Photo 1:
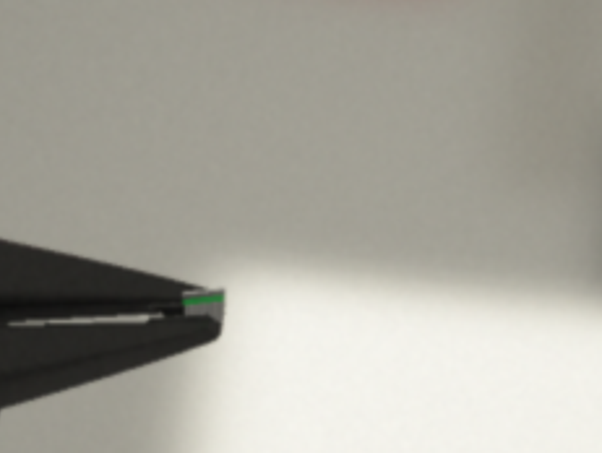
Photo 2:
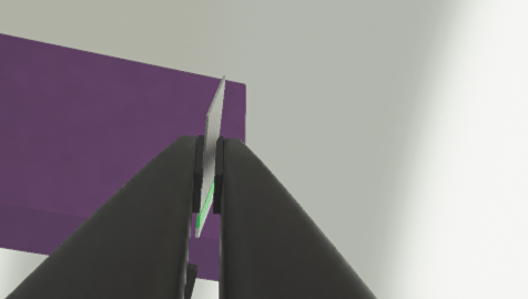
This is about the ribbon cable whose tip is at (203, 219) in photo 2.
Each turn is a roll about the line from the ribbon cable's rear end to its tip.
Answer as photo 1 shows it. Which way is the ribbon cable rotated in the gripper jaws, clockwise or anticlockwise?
Anticlockwise
